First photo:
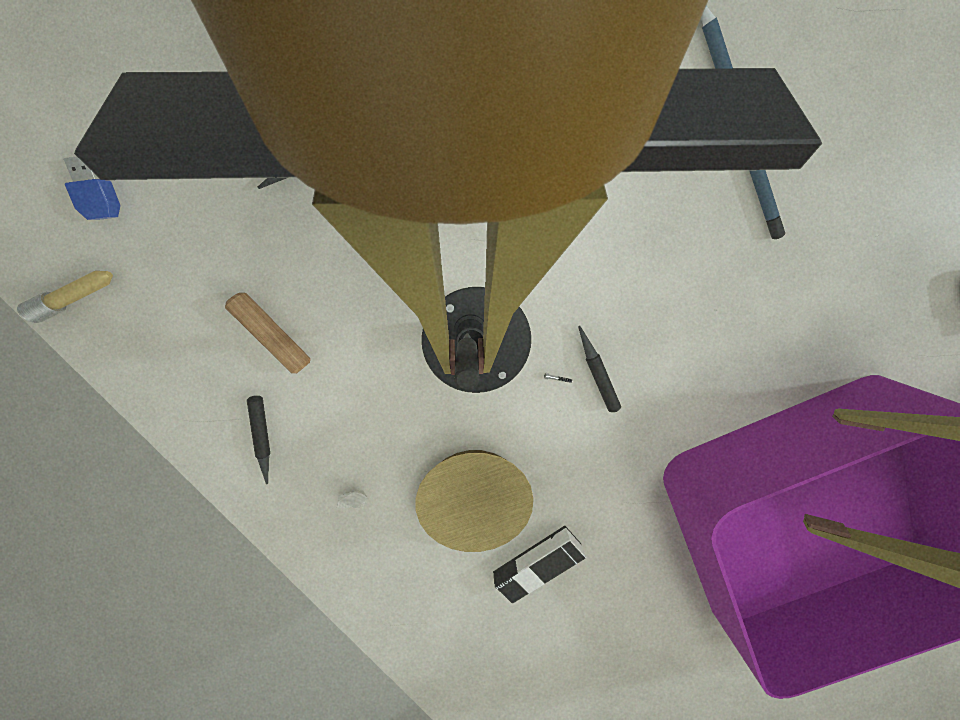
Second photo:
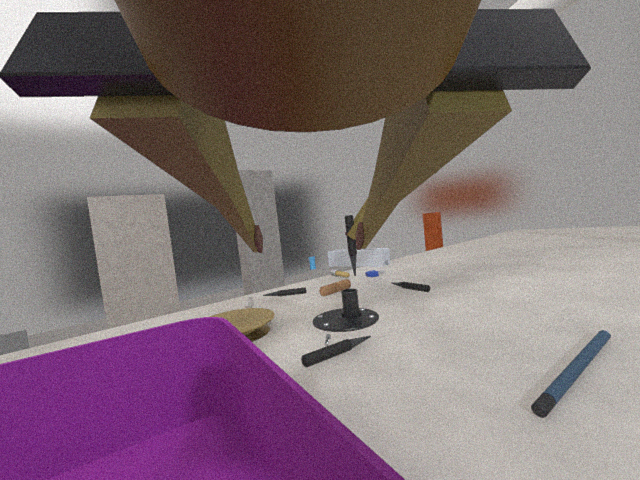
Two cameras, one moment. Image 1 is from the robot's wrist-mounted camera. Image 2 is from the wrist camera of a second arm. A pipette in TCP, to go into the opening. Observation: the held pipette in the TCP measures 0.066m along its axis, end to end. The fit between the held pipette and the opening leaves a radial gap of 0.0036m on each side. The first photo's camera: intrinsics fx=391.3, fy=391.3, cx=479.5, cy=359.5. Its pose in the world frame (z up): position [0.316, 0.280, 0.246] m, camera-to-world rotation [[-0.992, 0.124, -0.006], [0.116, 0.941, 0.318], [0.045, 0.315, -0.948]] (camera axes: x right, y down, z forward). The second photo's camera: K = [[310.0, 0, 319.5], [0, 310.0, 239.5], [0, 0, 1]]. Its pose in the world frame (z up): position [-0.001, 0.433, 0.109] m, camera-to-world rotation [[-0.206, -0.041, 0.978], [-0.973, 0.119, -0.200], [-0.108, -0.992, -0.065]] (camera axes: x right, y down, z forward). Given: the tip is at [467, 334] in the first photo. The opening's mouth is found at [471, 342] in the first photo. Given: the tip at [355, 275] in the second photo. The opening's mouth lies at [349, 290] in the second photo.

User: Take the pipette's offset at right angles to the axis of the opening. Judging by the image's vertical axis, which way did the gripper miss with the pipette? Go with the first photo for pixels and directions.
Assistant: Up
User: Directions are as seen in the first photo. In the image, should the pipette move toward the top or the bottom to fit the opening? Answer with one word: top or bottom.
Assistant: bottom
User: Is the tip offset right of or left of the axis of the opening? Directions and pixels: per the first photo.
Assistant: left
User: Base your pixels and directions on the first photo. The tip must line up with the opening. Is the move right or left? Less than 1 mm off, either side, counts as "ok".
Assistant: right
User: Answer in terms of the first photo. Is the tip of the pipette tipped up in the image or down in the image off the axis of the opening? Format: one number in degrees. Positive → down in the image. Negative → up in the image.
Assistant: 0
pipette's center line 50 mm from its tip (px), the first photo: [466, 365]
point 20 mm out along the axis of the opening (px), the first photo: [472, 353]
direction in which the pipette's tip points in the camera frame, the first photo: [-0.03, -0.31, 0.95]
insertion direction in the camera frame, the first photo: [-0.04, -0.32, 0.95]
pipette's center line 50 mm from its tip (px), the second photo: [350, 230]
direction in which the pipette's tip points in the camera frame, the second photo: [0.11, 0.99, 0.05]
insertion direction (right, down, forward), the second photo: [0.11, 0.99, 0.06]
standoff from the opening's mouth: 14 mm
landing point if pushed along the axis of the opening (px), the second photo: [356, 288]
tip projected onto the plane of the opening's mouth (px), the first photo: [466, 328]
